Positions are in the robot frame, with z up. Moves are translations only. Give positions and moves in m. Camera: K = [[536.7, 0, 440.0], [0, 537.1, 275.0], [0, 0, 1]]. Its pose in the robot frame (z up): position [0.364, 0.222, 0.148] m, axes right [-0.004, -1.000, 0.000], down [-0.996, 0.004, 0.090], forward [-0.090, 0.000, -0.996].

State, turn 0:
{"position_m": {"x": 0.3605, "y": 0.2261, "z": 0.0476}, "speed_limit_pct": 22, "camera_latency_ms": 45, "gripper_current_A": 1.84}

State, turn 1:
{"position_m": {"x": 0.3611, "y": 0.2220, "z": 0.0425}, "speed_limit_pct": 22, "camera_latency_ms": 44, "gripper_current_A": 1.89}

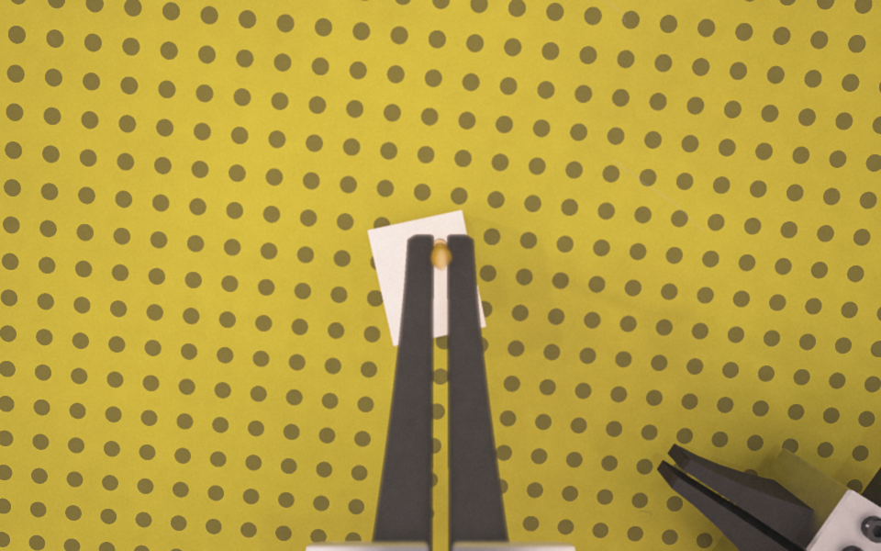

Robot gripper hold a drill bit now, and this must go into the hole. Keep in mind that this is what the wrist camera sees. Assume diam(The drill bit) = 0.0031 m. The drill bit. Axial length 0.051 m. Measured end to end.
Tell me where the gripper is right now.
{"x": 0.3611, "y": 0.2220, "z": 0.0425}

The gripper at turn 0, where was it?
{"x": 0.3605, "y": 0.2261, "z": 0.0476}

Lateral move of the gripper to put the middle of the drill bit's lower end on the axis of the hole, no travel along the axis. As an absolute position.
{"x": 0.3612, "y": 0.2219, "z": 0.0425}
